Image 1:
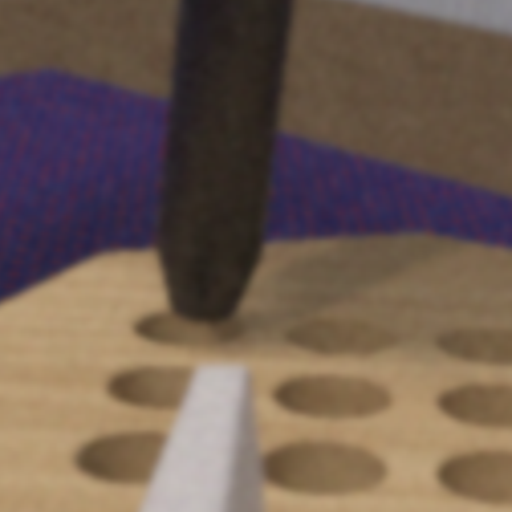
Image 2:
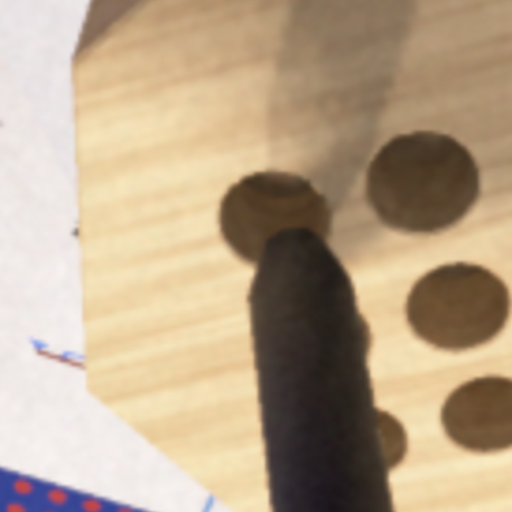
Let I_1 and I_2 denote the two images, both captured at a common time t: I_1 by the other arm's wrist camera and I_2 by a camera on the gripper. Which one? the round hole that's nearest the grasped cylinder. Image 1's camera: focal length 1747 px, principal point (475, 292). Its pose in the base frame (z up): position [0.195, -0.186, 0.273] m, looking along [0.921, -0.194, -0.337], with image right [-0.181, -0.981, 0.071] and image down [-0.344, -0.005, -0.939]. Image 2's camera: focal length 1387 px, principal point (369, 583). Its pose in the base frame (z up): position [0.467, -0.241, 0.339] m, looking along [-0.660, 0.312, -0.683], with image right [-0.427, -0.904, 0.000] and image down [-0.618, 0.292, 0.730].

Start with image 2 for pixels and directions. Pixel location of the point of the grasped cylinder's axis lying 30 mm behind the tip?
(322, 442)

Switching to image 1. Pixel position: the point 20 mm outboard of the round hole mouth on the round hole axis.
(192, 162)

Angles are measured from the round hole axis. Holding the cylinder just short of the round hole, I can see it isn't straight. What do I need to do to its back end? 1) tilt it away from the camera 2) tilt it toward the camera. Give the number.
1

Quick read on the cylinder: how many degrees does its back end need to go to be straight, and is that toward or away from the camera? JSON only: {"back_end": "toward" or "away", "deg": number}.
{"back_end": "away", "deg": 8}

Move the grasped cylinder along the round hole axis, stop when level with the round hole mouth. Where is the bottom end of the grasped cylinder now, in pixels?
(202, 334)

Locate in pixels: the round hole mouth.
(190, 325)

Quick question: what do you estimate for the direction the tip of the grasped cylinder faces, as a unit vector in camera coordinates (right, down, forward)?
[-0.17, 0.88, 0.45]

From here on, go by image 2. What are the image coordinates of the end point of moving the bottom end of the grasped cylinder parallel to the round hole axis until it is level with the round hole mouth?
(296, 238)

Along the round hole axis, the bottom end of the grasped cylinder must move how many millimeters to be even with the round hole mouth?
3.5 mm

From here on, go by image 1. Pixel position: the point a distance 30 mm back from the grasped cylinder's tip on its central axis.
(229, 65)

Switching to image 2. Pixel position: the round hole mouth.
(274, 222)

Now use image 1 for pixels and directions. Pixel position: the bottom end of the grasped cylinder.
(202, 306)

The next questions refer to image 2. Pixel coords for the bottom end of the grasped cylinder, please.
(295, 255)

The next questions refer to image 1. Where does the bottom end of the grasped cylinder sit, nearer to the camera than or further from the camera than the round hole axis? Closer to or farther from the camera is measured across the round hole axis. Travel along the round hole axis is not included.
nearer

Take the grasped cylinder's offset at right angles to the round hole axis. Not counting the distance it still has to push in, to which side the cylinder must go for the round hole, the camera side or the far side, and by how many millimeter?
To the far side, 3.0 mm.
